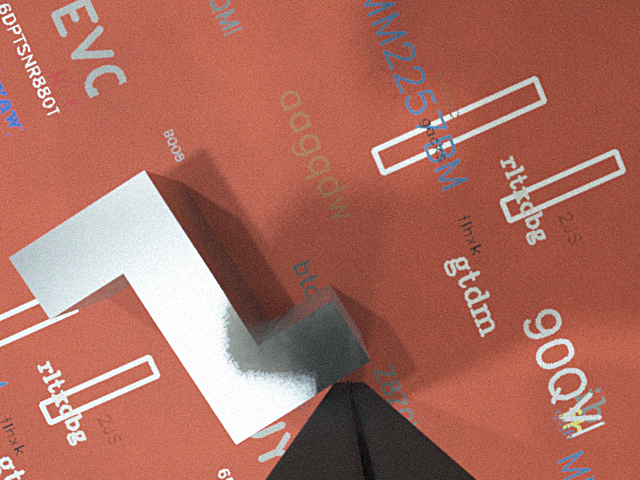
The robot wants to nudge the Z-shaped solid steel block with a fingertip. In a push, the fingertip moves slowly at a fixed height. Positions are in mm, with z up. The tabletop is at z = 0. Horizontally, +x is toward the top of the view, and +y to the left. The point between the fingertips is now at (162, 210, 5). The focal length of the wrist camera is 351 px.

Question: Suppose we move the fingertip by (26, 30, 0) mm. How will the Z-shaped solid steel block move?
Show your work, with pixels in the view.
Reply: The push goes from (349, 405) to (254, 326).
In the view, it goes mostly left.
The center of mass is at (206, 299). Projected to the push's height, it's at (214, 294).
The push's line passes through the center of mass.
Pushing left, through the center of mass, slides it with almost no turn.
Answer: It slides along with almost no turn.
